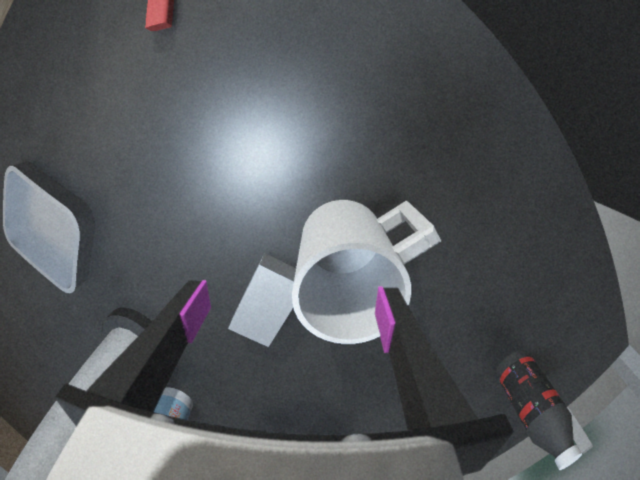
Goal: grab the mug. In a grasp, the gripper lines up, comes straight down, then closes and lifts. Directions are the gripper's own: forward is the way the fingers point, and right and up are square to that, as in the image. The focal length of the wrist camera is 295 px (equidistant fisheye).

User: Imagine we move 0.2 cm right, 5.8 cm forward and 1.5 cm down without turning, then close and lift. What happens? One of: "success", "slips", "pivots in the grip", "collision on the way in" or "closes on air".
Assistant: success

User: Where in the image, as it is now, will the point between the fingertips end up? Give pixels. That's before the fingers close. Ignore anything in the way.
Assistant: (304, 265)

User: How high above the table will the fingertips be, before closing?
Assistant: 8.8 cm

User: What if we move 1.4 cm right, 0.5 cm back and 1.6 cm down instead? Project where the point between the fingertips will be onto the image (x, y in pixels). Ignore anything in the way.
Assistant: (326, 341)

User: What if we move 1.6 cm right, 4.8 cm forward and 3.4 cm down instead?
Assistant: (327, 304)

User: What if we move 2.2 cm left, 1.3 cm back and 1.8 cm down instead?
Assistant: (230, 354)

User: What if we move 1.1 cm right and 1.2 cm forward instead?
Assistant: (319, 282)
